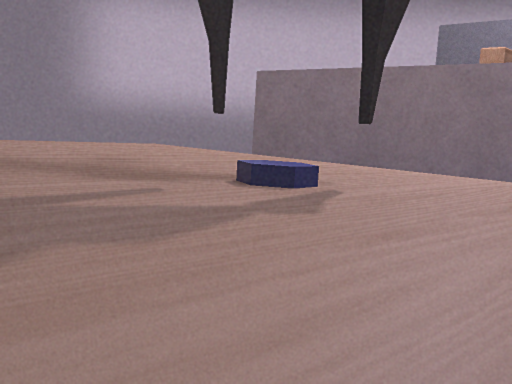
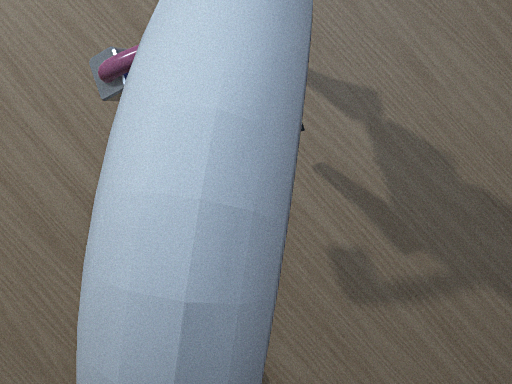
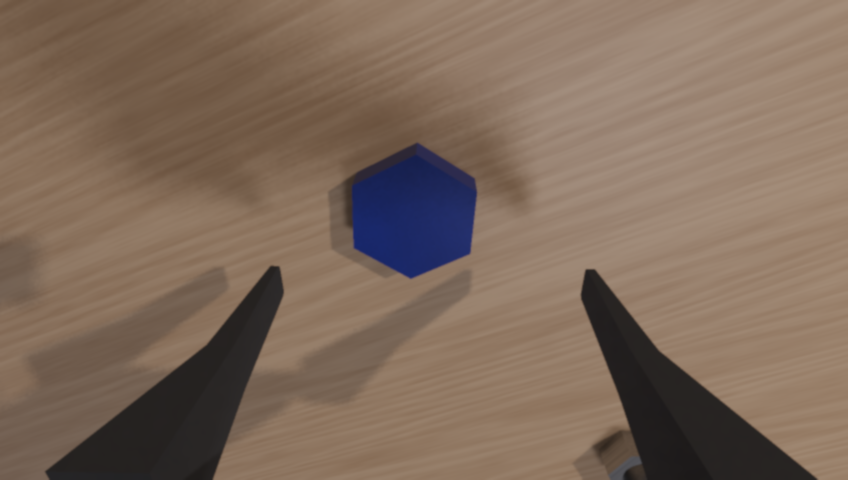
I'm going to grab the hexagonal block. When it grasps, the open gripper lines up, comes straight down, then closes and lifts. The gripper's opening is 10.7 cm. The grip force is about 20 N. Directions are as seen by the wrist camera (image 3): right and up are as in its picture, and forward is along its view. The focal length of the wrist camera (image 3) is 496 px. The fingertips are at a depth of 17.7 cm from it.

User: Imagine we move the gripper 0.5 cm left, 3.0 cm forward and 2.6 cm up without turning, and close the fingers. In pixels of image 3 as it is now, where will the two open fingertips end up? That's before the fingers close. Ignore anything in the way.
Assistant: [289, 211] and [546, 213]

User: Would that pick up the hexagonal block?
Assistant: Yes
